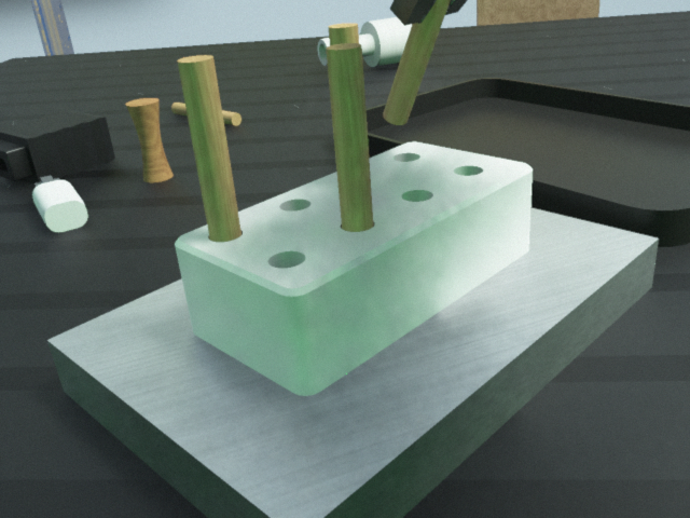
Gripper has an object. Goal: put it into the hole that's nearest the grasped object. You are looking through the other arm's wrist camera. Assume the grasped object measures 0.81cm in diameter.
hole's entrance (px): (406, 157)
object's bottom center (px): (395, 117)
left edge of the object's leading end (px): (383, 114)
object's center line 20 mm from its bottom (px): (413, 63)
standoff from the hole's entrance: 11 mm
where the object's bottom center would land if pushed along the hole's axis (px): (396, 151)
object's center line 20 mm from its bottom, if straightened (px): (392, 53)
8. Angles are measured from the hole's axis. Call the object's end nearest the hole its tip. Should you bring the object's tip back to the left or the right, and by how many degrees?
The right, 18°
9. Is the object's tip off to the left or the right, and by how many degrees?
The left, 18°
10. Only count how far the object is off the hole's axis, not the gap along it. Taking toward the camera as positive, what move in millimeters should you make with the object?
6 mm
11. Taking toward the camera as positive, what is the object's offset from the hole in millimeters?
-6 mm
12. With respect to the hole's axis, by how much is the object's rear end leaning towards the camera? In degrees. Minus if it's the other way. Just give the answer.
+20
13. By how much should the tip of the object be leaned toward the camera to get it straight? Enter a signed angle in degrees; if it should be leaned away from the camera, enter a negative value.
20°
